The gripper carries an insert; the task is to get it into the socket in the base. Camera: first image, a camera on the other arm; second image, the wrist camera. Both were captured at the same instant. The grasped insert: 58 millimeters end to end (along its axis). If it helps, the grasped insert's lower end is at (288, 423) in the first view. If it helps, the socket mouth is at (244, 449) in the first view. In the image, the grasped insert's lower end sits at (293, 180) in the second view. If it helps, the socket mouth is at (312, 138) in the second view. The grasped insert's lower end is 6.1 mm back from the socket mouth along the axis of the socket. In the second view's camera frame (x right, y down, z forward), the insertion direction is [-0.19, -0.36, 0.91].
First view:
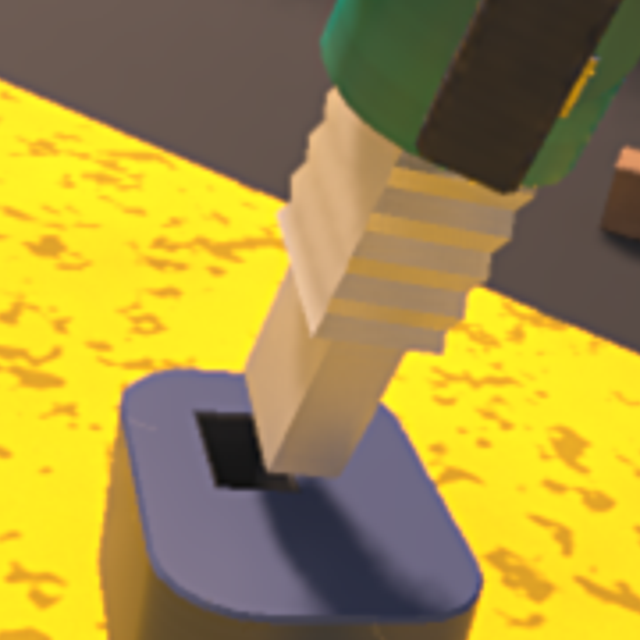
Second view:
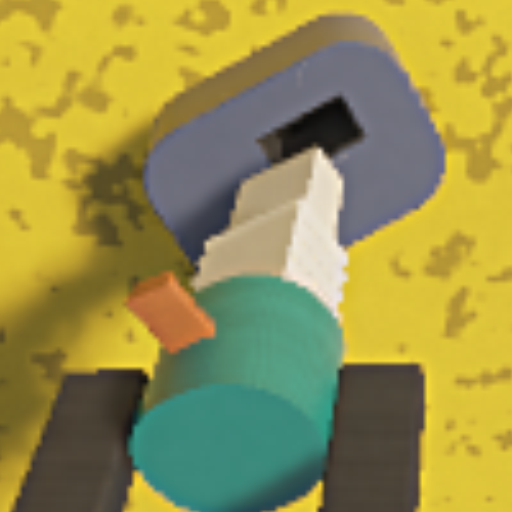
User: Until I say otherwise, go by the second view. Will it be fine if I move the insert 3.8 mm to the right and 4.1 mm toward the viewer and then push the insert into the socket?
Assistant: Not yet. Swing the insert's rear end 12° to the right and 12° toward the viewer, pivoting on its tip. Twist it 3° clockwise, as seen from its rear end. Then make that move, and push it straight in.

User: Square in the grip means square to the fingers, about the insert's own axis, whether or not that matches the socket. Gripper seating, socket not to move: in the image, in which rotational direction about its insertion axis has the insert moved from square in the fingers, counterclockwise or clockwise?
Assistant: Counterclockwise

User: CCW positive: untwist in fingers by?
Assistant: -27°
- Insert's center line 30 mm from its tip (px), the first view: (410, 175)
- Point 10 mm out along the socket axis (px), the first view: (261, 362)
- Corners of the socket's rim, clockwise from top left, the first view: (198, 413), (267, 416), (295, 489), (219, 486)
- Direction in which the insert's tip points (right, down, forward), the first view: [-0.35, 0.74, 0.58]
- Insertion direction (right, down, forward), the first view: [-0.19, 0.90, 0.40]
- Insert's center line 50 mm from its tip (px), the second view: (240, 407)
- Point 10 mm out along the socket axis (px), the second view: (315, 160)
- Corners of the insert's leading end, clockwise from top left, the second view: (245, 180), (317, 146), (341, 179), (270, 212)
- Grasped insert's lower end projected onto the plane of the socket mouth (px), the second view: (291, 166)
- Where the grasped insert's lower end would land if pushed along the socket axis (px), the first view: (277, 477)

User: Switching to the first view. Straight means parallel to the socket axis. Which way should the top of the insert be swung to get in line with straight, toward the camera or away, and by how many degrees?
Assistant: Away from the camera, 13°

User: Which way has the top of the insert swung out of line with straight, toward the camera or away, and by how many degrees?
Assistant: Toward the camera, 13°
